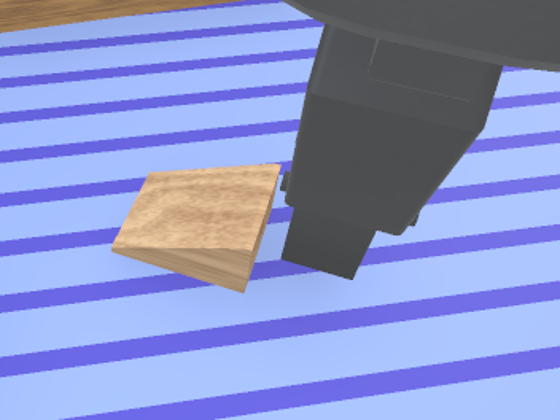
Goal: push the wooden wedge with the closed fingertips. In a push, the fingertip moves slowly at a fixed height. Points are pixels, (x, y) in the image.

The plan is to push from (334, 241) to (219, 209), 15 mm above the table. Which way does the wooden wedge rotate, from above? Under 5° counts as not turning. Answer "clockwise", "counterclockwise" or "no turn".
no turn

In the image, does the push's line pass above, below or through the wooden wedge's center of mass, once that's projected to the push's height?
Through it

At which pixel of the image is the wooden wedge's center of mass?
(211, 221)
